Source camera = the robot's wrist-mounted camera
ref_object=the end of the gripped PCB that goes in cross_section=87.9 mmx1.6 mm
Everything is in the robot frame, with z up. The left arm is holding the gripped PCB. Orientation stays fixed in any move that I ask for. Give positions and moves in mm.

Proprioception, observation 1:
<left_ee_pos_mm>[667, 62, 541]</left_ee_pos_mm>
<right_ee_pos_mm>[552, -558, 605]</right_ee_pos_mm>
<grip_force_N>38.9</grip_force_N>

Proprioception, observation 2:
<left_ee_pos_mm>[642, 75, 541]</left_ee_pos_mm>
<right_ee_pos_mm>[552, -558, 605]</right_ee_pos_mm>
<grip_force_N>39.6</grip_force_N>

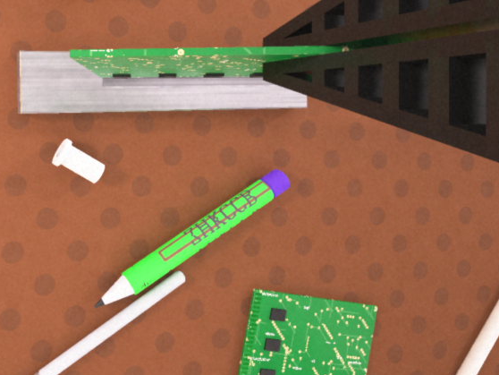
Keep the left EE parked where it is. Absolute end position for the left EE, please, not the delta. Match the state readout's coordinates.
[642, 75, 541]

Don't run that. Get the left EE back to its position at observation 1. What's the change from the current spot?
[25, -13, 0]
